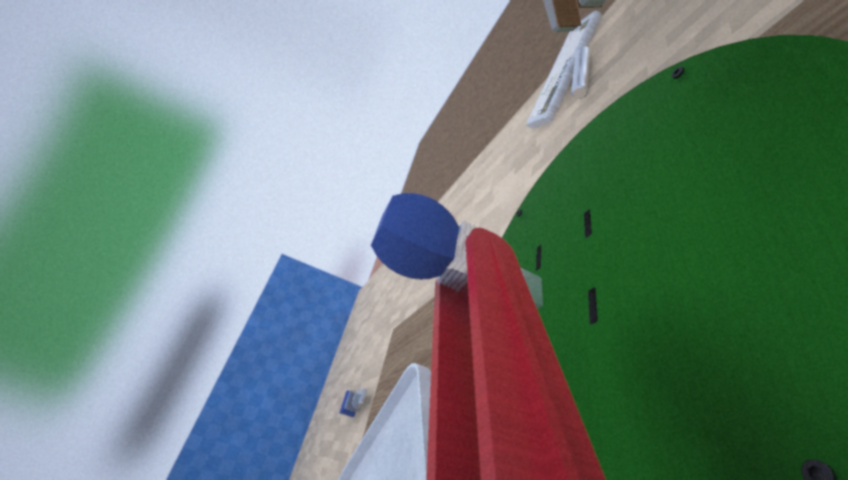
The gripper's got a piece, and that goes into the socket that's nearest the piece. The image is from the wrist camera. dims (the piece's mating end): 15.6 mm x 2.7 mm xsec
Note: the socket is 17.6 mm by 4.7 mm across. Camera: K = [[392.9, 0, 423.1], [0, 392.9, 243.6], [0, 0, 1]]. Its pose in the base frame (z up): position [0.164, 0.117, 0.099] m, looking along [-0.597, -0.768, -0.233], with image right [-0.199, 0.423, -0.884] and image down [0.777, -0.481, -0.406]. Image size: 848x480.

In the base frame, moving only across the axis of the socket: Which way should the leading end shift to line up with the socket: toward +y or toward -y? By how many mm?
+y, 3.5 mm
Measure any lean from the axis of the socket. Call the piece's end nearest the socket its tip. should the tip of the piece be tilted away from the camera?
yes
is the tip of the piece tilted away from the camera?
no
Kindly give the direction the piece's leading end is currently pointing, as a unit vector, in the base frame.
[0.03, 0.04, -1.00]
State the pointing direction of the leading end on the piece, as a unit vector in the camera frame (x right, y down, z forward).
[0.89, 0.41, 0.18]
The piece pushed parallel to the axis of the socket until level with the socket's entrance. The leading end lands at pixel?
(587, 314)
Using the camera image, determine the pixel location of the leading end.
(540, 292)
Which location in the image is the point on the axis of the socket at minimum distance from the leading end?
(545, 283)
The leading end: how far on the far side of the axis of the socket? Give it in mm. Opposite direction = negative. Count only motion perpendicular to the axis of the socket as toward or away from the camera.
0.7
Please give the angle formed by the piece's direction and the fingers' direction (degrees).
96°
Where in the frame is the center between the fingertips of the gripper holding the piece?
(471, 255)
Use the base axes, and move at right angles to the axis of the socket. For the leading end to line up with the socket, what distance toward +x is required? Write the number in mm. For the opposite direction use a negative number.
-3.1
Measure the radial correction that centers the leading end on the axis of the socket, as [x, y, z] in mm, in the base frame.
[-3.1, 3.5, 0.0]
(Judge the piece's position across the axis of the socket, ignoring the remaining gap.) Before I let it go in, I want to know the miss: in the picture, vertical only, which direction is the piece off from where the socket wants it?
Down
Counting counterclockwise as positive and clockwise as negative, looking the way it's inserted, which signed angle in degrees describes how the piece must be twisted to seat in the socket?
-9°
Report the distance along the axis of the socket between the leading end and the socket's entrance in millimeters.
25.0 mm
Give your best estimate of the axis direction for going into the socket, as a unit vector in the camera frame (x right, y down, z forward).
[0.88, 0.41, 0.23]
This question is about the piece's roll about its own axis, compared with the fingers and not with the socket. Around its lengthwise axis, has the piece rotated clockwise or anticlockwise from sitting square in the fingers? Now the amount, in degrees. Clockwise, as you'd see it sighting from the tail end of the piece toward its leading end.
Clockwise, 11°
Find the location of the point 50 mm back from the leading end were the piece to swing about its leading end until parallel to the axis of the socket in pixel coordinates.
(435, 244)
